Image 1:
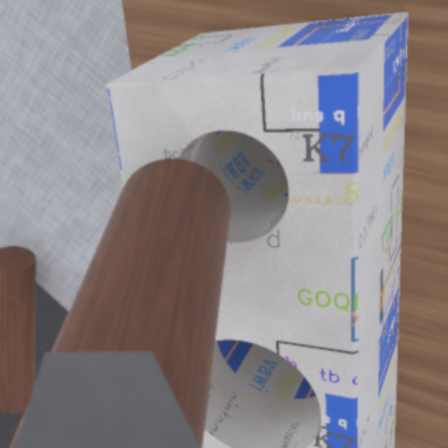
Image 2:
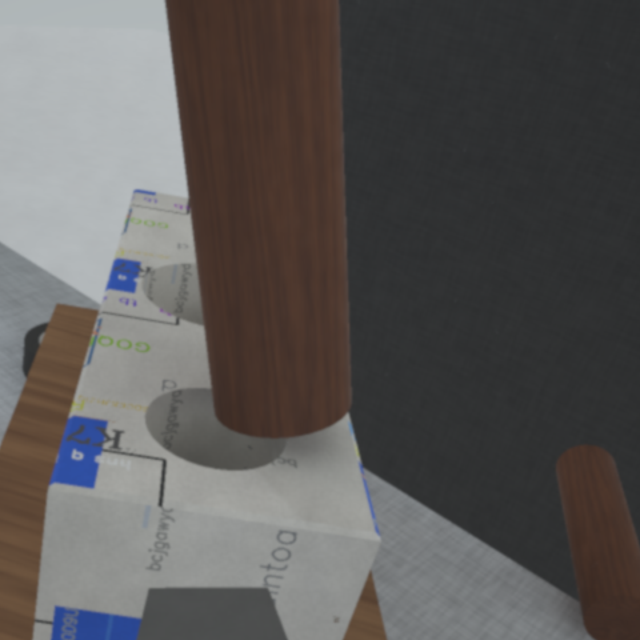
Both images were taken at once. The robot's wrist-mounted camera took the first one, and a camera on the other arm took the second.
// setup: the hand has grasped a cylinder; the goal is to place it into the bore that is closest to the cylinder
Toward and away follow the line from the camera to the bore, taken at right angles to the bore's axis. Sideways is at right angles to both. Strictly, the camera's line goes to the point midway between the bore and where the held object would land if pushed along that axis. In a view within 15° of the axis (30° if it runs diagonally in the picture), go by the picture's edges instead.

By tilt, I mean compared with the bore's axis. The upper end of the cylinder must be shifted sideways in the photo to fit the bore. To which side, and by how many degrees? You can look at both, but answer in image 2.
Right, 17°
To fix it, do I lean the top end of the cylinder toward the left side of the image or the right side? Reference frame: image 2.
Right side
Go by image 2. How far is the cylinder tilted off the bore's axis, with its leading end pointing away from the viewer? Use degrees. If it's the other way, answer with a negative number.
-1
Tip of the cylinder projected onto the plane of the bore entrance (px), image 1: (182, 201)
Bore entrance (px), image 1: (228, 188)
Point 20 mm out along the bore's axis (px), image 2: (235, 339)
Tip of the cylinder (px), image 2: (281, 403)
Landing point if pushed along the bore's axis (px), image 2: (275, 425)
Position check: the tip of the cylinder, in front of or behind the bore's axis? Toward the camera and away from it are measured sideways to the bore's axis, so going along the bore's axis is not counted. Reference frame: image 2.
Behind
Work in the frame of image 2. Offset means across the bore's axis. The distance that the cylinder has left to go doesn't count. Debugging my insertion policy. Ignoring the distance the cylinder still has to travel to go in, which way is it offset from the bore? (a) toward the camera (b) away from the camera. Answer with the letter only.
b
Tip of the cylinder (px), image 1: (173, 210)
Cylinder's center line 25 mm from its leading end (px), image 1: (159, 261)
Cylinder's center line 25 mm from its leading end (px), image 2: (272, 287)
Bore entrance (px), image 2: (215, 426)
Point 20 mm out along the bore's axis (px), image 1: (196, 221)
